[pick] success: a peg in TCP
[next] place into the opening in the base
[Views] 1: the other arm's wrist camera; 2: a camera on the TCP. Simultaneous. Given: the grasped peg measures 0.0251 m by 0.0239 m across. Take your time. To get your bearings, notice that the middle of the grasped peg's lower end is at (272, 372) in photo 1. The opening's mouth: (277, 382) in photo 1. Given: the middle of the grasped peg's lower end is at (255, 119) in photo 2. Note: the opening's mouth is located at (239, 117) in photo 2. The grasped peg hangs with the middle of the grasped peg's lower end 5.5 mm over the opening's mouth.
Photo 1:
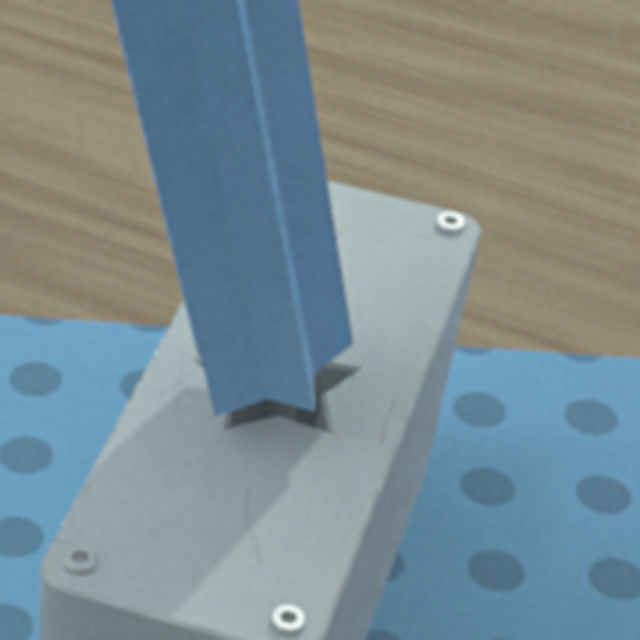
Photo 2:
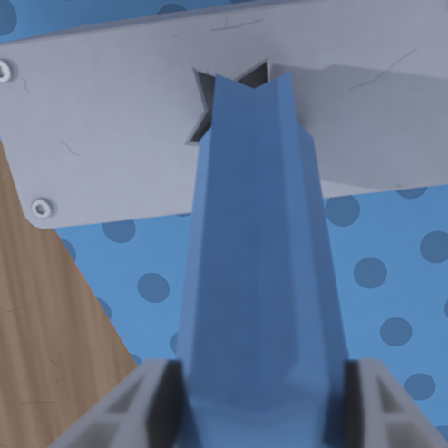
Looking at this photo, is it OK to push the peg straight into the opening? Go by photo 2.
Not yet. Tilt the peg's rear end 7.4° left and 12.8° up in the image, pivoting on its leading end. Turn it 7.5° counterclockwise, as seen from its rear end. Shift the peg 4.4 mm left and 0.5 mm down in the image. Then push it straight in.
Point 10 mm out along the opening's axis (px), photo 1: (284, 333)
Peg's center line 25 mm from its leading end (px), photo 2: (256, 171)
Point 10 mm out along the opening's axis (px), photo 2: (232, 125)
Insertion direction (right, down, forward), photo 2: [0.06, -0.45, 0.89]
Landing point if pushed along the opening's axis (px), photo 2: (258, 114)
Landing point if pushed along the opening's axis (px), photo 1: (269, 398)
